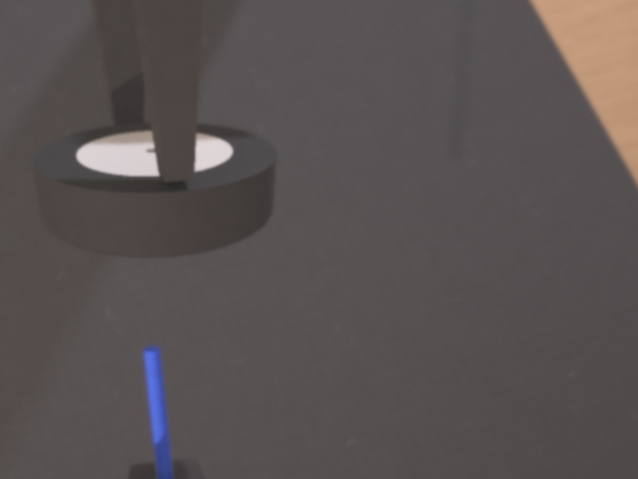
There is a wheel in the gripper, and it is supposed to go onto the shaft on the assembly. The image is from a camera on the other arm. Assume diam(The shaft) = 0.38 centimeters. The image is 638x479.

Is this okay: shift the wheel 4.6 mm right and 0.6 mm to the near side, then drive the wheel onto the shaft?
Not yet. That move goes the wrong way. Tilt the wheel's tail end 3° left and 18° to the far side, pivoting on its leading end. Move the wheel 4.6 mm left and 0.6 mm to the near side. Then push it straight on.
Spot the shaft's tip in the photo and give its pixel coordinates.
x=151, y=349
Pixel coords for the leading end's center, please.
x=156, y=206
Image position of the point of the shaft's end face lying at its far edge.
x=151, y=346
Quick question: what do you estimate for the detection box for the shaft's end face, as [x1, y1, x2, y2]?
[143, 346, 159, 351]
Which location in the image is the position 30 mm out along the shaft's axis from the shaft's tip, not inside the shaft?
x=138, y=228
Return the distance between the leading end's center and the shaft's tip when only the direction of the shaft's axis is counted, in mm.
34.8 mm
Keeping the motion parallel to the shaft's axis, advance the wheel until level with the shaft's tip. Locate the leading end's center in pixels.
x=170, y=346
